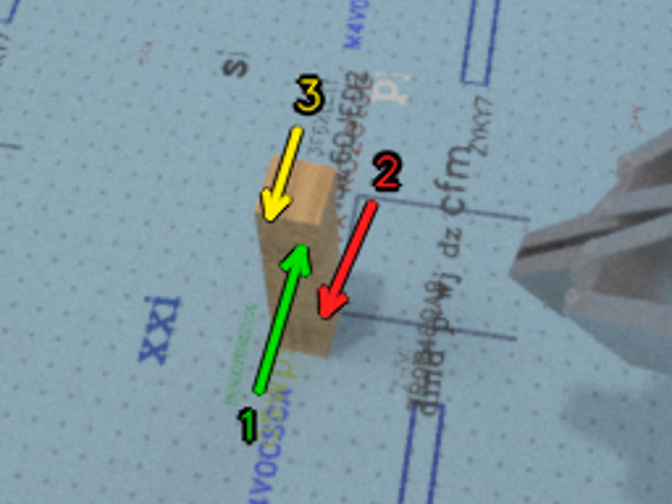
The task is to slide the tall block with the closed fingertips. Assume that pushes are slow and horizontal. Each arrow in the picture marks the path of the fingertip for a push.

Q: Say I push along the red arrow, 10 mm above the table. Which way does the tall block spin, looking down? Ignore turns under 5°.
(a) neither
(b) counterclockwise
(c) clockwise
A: c
